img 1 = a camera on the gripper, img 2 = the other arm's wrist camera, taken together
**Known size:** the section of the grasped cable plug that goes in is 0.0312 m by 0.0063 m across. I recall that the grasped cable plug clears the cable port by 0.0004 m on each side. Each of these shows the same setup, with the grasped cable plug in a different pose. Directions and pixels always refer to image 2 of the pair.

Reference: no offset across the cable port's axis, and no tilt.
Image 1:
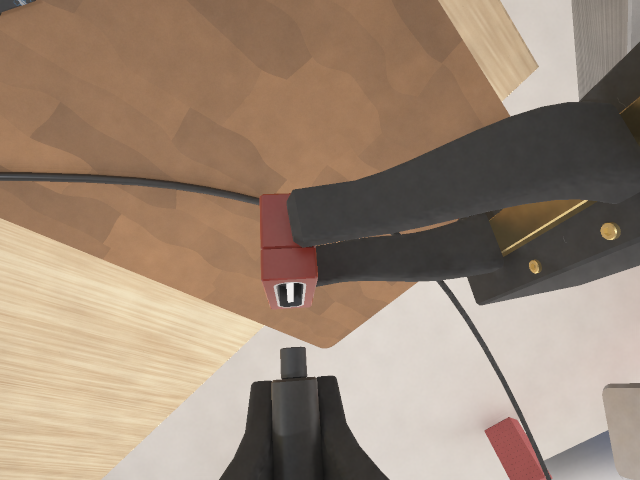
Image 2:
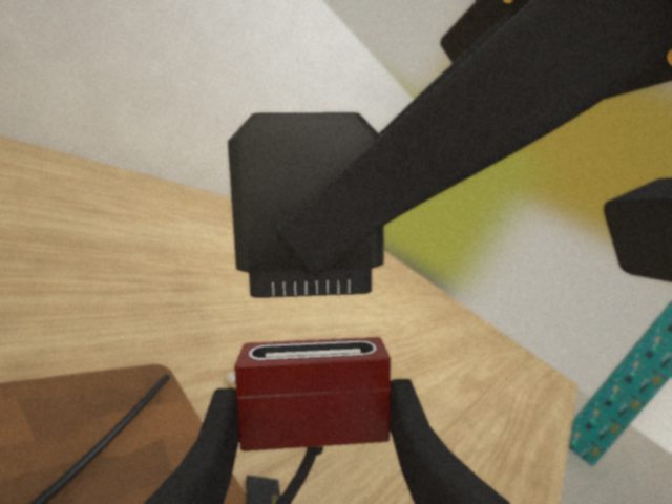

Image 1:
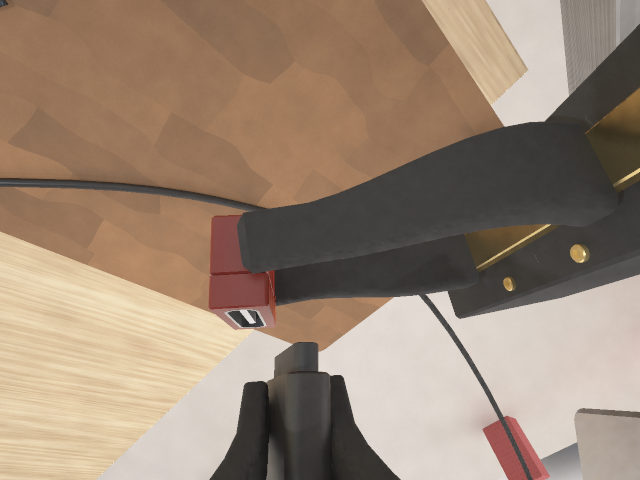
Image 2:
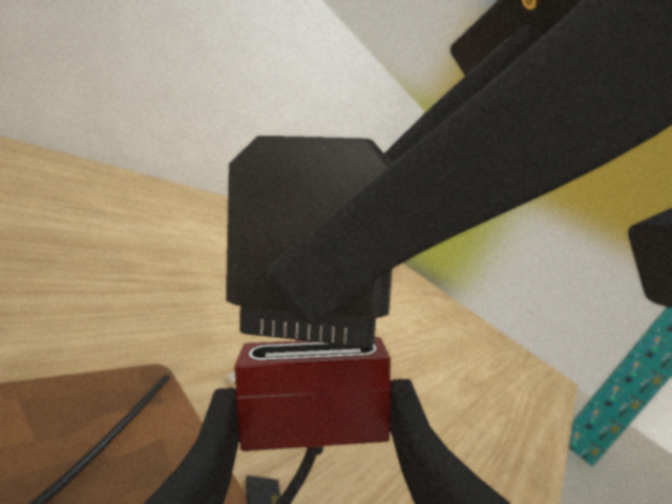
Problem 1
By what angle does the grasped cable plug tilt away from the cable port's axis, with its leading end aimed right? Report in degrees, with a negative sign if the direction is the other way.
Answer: -4

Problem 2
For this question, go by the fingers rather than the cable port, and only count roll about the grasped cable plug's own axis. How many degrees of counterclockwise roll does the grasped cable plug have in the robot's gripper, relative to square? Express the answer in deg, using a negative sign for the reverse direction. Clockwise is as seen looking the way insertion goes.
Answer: -13

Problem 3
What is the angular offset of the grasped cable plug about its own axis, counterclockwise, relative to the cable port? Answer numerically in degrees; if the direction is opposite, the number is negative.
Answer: -13

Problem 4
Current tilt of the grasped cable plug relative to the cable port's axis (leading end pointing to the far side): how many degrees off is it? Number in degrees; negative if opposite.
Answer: -4

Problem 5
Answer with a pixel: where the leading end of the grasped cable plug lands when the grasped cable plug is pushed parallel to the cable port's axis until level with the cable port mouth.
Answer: (307, 373)

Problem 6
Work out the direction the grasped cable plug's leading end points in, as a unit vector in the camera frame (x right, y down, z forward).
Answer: [-0.05, 0.99, 0.12]

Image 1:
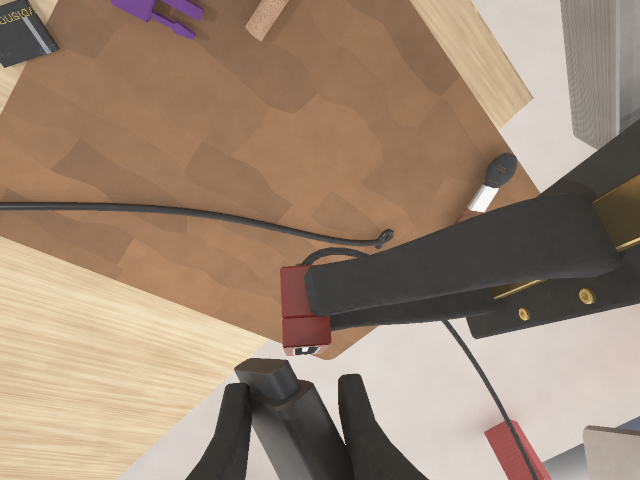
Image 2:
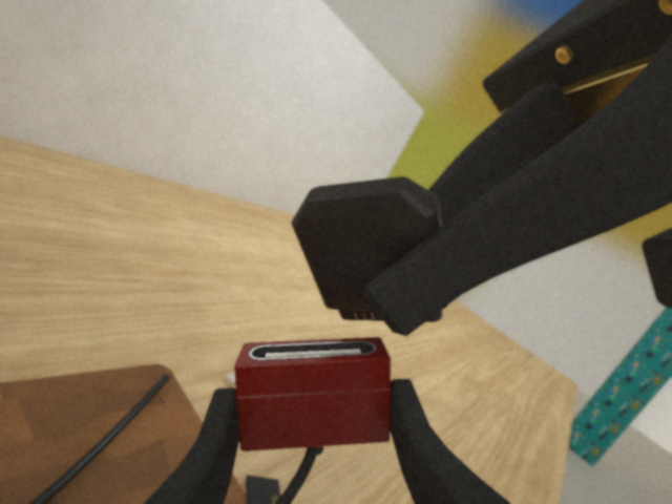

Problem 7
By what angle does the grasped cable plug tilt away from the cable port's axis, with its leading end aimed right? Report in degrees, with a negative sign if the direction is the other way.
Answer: 13

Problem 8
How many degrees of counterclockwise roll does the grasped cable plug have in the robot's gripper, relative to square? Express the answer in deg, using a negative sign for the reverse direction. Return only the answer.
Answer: -27

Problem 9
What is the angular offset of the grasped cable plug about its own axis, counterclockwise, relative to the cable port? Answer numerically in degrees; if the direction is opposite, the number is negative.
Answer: -23

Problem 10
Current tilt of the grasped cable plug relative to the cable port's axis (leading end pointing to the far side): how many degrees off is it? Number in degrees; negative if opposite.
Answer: 27

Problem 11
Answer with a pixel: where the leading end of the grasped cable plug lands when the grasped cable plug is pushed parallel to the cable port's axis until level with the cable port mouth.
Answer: (389, 326)

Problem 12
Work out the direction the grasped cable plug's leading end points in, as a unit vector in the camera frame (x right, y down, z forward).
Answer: [0.27, 0.77, 0.59]

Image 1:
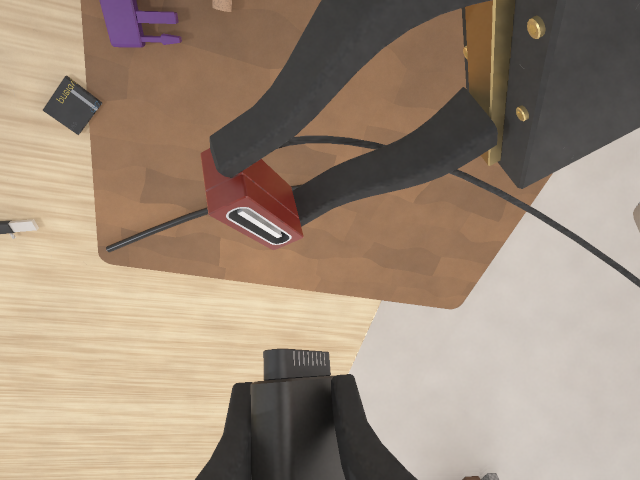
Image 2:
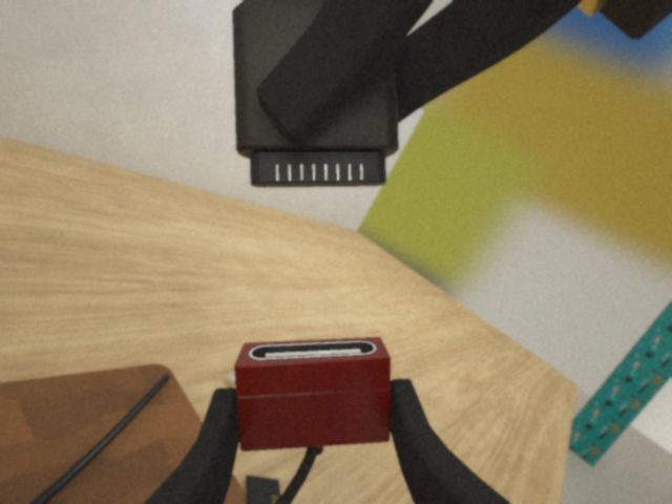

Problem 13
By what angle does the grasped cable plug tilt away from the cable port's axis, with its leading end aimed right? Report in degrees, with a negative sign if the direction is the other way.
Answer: 0

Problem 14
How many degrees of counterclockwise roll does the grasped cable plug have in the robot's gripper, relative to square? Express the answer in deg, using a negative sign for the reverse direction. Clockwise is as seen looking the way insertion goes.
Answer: 29

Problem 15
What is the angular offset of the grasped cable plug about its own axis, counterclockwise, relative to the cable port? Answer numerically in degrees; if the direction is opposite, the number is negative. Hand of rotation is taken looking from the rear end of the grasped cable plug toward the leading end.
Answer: 2

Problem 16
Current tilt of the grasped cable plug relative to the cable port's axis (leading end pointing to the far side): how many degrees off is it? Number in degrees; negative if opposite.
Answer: -10

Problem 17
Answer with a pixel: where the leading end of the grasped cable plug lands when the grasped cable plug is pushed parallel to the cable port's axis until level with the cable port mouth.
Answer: (323, 358)

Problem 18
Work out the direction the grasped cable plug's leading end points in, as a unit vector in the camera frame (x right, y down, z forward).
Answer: [0.03, 1.00, 0.00]
